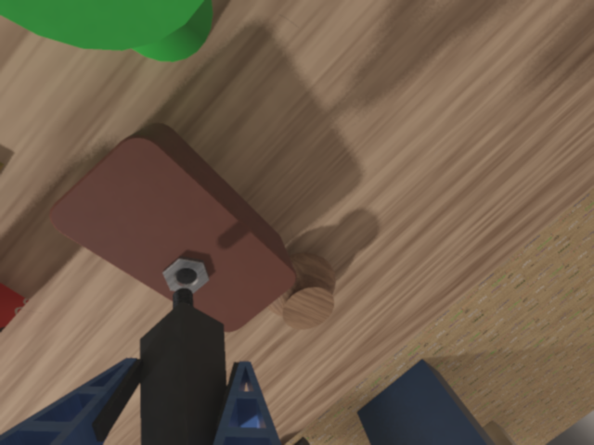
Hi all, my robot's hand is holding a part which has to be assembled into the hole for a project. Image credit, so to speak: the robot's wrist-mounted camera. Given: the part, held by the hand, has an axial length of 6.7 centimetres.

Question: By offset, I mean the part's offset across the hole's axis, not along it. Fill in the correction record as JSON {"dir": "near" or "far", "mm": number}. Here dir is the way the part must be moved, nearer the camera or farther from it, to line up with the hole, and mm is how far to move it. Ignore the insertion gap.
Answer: {"dir": "near", "mm": 0.9}
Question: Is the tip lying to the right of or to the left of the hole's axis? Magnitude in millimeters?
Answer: 0.3 mm left
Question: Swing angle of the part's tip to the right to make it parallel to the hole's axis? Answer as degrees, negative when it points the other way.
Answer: 6.6
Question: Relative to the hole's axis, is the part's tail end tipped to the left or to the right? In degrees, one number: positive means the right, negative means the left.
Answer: 6.6
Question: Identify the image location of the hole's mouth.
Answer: [186, 277]
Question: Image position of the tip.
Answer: [182, 294]
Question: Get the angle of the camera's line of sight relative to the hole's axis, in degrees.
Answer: 36.0
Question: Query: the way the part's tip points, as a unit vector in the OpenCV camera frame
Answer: [-0.36, -0.43, 0.83]
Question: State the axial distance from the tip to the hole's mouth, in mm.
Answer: 11.4
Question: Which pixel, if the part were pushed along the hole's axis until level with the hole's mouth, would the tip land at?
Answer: [185, 278]
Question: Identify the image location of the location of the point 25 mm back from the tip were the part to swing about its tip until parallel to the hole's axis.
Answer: [175, 342]
